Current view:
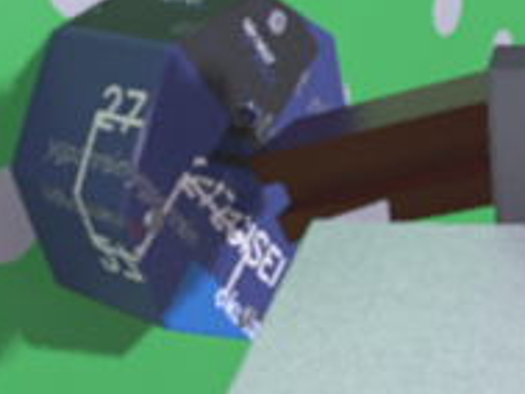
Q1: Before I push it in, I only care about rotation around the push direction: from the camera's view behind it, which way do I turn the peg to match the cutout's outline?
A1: Counterclockwise
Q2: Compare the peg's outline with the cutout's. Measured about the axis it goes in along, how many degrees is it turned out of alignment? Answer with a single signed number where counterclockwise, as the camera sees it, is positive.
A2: -29 degrees
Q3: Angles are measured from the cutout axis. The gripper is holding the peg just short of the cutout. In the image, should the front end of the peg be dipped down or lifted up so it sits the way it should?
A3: up
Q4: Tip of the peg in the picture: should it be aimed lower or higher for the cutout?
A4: higher
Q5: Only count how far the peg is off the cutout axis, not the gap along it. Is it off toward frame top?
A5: No
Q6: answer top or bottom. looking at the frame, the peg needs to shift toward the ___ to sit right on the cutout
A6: top
